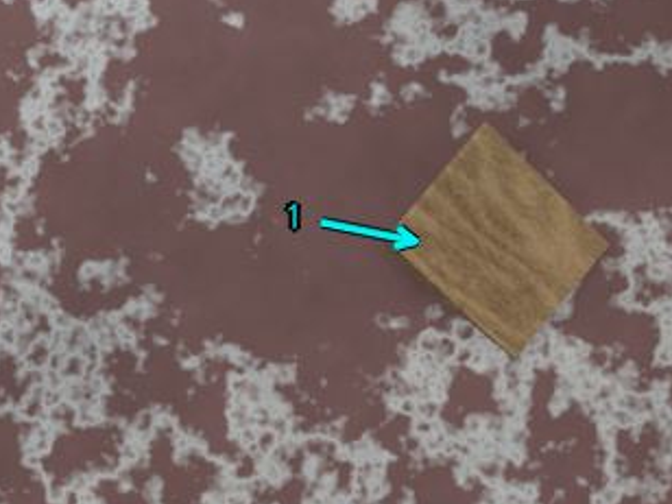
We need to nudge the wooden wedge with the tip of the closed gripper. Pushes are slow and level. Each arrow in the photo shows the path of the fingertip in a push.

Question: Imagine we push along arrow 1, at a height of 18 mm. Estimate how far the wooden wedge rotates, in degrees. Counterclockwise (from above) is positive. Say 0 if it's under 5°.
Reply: 10
